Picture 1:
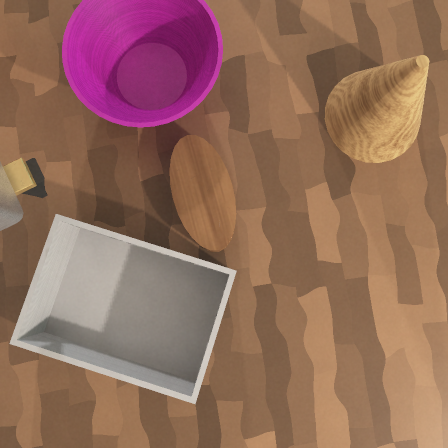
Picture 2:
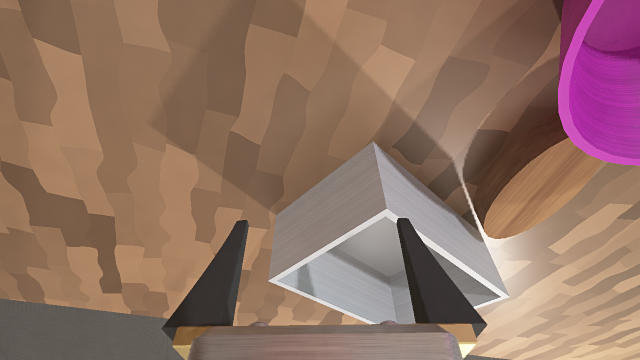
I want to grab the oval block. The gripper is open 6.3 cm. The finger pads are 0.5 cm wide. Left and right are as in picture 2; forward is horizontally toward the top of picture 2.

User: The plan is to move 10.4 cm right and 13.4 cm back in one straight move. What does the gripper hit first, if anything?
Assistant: Nothing

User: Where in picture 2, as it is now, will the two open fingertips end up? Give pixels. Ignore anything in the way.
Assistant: (423, 339) and (511, 338)

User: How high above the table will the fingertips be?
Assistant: 7.1 cm
